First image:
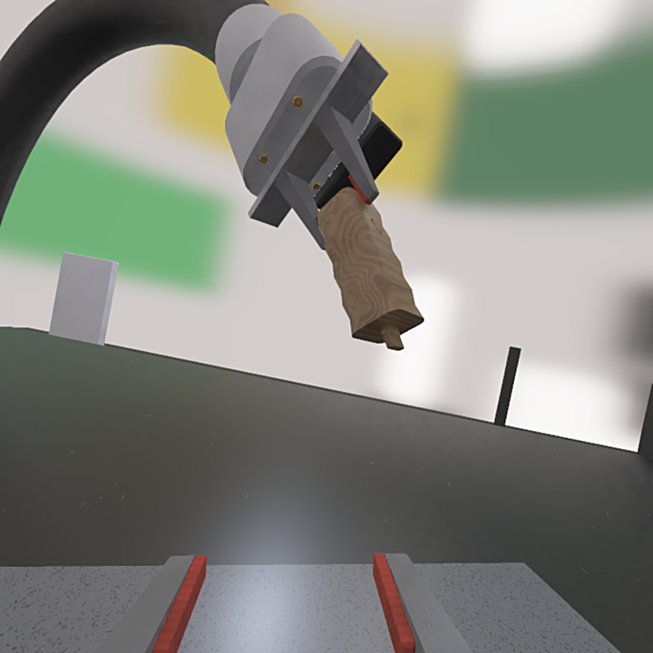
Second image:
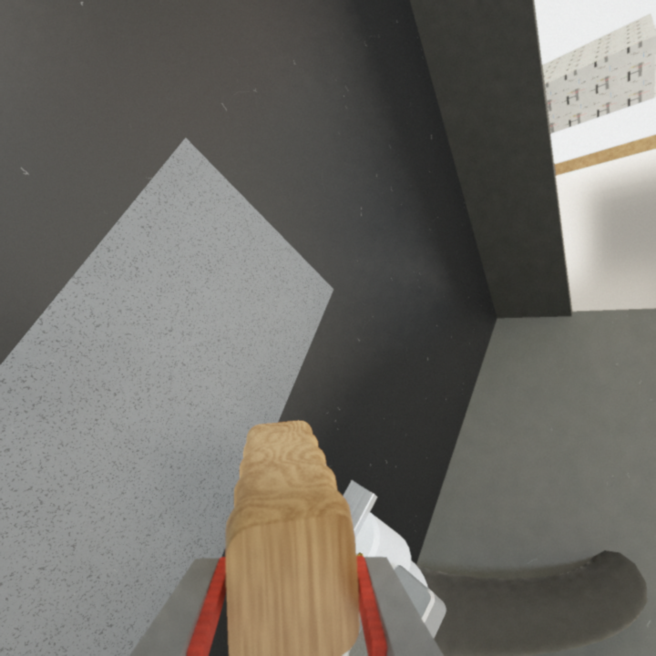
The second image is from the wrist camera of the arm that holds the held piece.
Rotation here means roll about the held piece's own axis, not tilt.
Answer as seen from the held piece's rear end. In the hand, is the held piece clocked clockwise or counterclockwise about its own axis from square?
counterclockwise
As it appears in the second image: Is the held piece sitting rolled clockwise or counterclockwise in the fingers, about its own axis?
counterclockwise
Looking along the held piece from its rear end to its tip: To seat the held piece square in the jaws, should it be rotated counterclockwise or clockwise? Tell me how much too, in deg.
5 deg clockwise
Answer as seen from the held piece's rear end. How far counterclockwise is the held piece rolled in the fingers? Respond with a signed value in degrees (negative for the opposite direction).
5
